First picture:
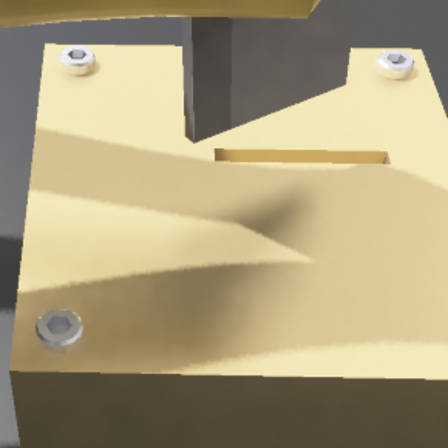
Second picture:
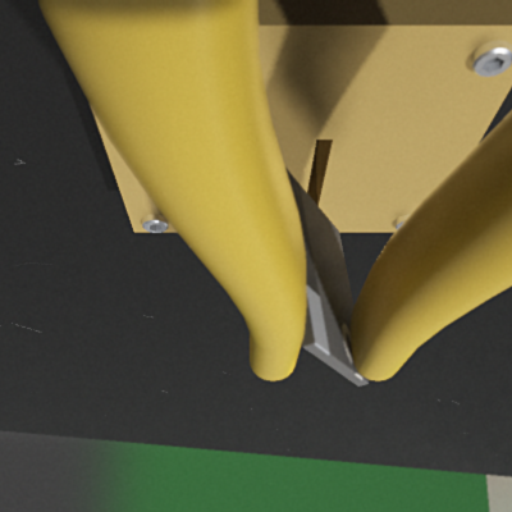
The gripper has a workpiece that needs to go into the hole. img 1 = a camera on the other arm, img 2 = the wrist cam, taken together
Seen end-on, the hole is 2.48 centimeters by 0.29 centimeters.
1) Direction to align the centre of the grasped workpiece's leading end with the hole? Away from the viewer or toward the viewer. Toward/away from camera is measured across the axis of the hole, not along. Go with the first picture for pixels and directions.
Away
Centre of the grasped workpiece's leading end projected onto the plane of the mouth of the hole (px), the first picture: (256, 166)
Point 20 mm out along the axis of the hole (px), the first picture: (334, 24)
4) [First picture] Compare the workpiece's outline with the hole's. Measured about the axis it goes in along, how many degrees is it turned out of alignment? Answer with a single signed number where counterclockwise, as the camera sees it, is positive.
+29 degrees
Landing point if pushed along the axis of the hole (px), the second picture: (307, 157)
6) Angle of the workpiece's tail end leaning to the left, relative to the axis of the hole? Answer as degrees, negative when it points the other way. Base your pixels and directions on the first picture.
8
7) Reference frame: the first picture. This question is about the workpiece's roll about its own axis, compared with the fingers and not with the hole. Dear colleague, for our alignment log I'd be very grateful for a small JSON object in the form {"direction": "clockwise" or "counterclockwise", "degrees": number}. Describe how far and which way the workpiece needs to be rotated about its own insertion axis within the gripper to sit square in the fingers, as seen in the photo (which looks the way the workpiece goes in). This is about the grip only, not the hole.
{"direction": "clockwise", "degrees": 29}
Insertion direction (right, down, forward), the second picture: [0.00, -0.97, 0.24]
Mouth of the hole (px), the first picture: (301, 156)
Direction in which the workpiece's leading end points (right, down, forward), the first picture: [0.11, 0.68, 0.72]
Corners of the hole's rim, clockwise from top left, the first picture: (213, 148), (387, 151), (391, 164), (215, 161)
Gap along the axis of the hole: 9 mm
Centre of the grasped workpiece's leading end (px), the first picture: (267, 111)
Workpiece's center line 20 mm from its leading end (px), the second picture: (327, 302)
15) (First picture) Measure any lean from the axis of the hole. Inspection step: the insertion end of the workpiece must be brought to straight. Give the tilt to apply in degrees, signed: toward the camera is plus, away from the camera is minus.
-5°
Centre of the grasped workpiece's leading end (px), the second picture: (309, 203)
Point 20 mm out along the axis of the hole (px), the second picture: (320, 274)
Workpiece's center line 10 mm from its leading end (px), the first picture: (270, 36)
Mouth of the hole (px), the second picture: (317, 177)
